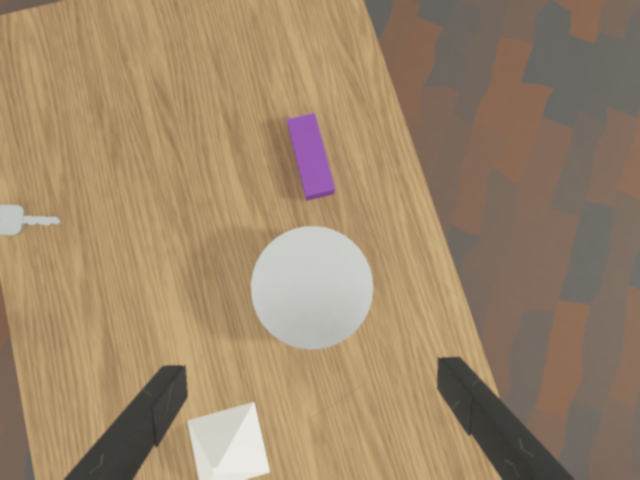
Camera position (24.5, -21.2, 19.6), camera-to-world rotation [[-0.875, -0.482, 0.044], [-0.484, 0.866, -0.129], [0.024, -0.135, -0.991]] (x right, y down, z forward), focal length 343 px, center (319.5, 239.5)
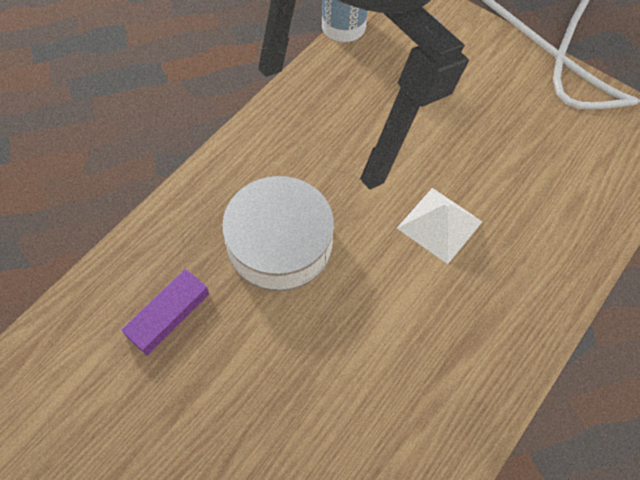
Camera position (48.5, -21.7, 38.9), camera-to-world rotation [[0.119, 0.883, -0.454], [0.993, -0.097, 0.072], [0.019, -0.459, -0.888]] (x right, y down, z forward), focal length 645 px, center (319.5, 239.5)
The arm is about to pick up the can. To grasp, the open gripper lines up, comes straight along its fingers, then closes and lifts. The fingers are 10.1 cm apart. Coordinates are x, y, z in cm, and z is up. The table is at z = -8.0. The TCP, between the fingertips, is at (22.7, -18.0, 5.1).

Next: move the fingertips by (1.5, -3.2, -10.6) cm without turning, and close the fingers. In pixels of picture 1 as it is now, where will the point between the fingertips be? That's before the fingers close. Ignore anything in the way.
(315, 287)

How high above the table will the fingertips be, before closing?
2.6 cm

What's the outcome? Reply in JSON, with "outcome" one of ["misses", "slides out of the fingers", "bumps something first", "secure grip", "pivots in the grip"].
{"outcome": "secure grip"}
